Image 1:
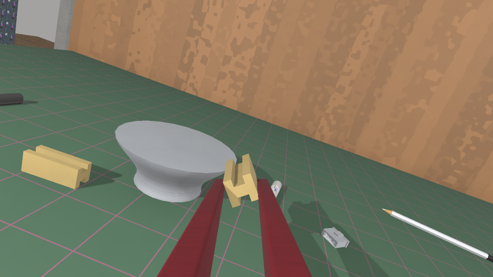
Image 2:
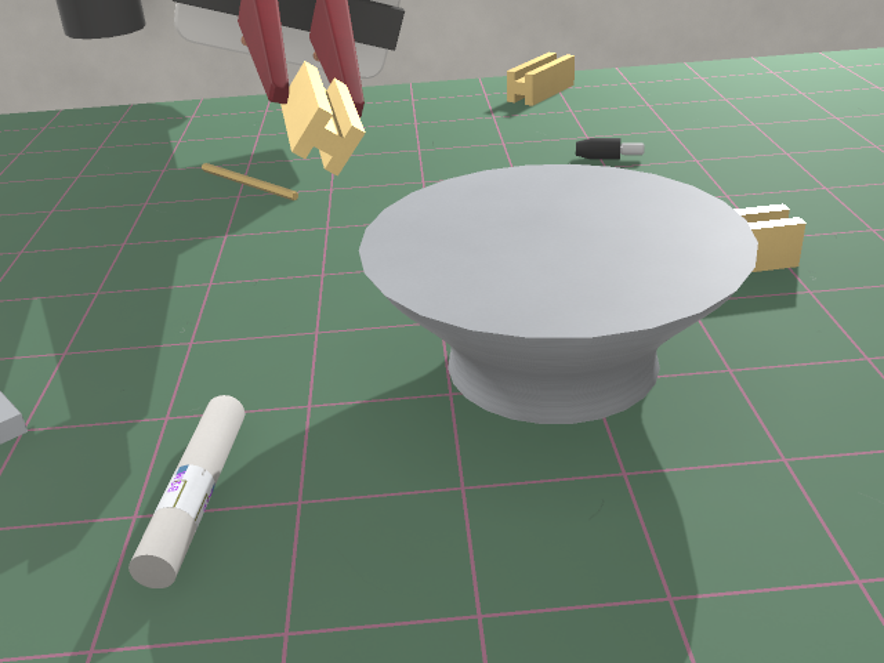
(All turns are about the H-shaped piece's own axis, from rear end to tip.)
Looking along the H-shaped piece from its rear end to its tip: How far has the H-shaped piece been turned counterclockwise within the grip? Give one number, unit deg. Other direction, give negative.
19
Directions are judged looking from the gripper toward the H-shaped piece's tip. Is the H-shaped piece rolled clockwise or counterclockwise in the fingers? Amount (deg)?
Counterclockwise, 19°
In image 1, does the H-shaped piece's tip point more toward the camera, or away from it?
Away
